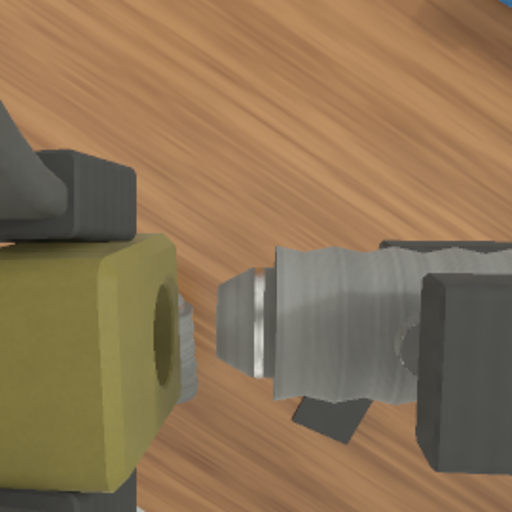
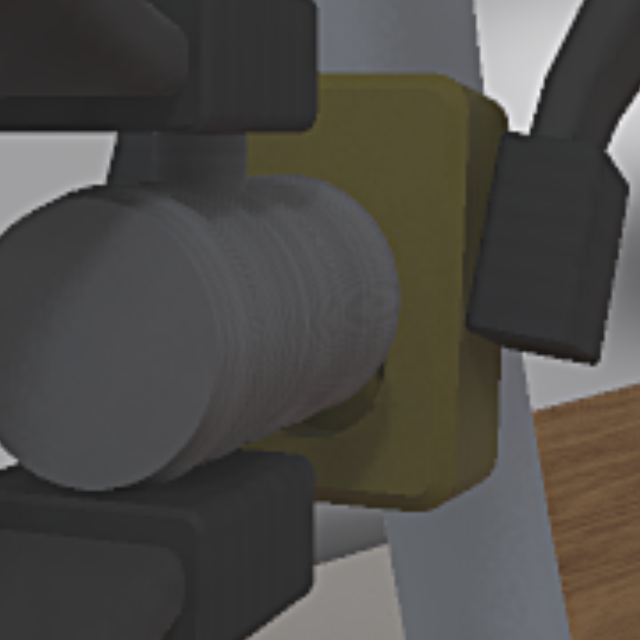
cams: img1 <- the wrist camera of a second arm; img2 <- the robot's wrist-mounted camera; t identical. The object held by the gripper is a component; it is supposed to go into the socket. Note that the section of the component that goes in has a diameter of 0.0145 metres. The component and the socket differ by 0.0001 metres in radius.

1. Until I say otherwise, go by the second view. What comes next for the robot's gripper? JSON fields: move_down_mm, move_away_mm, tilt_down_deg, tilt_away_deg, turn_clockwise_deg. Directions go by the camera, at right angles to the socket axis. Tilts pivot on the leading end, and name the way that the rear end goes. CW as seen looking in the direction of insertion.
{"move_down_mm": 6.6, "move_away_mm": 4.4, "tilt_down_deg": -4, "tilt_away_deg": -3, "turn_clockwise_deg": 0}
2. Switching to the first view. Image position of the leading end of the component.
(217, 321)
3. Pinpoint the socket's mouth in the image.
(164, 335)
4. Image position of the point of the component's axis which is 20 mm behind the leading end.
(372, 324)
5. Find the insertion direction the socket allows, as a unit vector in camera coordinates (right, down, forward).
[-0.98, 0.02, 0.21]
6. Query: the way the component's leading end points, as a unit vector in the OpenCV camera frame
[-0.99, -0.01, 0.12]
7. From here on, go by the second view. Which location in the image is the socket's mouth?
(309, 359)
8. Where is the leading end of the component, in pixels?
(317, 286)
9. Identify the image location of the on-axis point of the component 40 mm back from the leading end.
(97, 340)
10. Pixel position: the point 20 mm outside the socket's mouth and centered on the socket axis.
(231, 371)
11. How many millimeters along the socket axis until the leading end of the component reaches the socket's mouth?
9 mm
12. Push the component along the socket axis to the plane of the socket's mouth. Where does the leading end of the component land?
(347, 285)
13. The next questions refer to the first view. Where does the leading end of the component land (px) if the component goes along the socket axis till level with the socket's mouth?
(153, 321)
